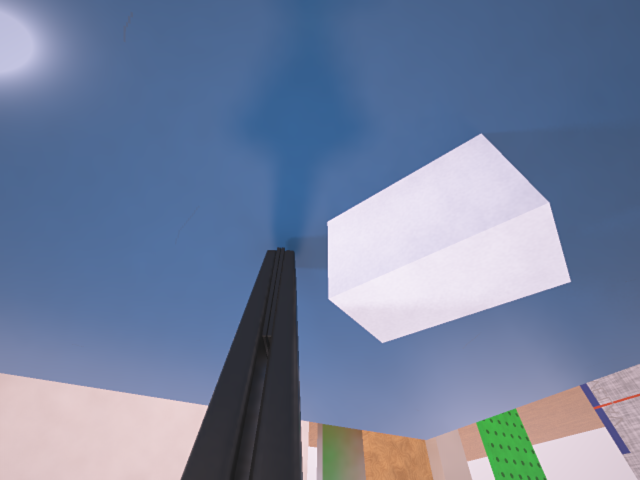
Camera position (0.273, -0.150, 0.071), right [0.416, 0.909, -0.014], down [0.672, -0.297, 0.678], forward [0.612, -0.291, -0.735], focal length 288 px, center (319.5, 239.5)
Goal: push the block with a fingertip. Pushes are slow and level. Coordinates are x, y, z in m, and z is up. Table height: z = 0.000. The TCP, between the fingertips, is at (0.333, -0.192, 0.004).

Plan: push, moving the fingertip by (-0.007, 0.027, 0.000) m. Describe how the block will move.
It slides, and turns clockwise by about 20° (seen from above).
